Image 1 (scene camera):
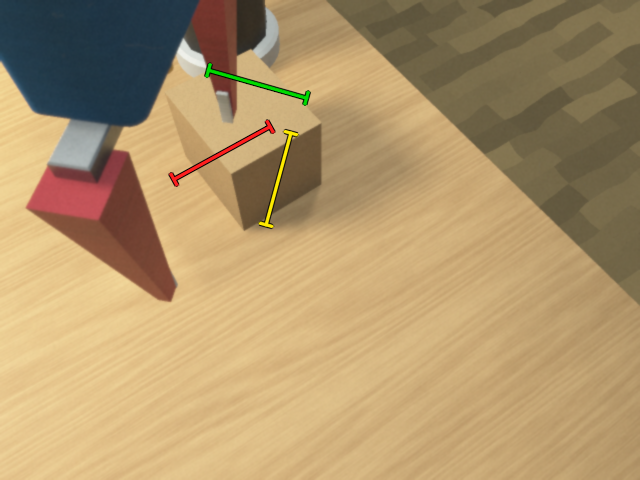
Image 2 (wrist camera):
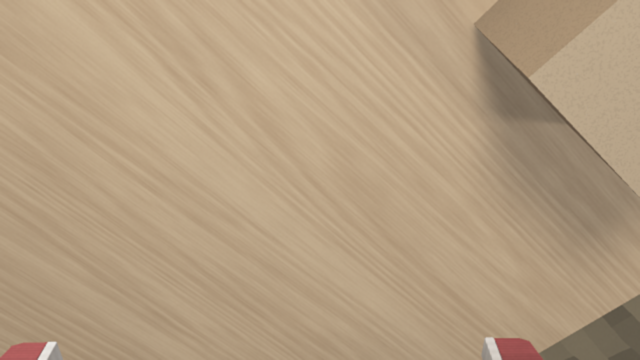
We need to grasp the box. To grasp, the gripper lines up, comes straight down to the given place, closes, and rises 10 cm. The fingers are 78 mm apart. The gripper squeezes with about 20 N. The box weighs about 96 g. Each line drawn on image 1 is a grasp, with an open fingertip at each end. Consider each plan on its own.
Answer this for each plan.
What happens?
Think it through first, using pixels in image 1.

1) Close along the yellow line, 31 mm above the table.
Open fingertips: (266, 224) and (290, 133)
Way in: a finger hits the box at (285, 95).
Answer: A finger hits the box on the way in.

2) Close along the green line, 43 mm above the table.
Open fingertips: (208, 70) and (306, 98)
Way in: clear.
The fingers overlap it by 25 mm from their tips.
They meet a corner or a slope.
That's too steep for friction to hold.
Answer: It slips out as the fingers close.
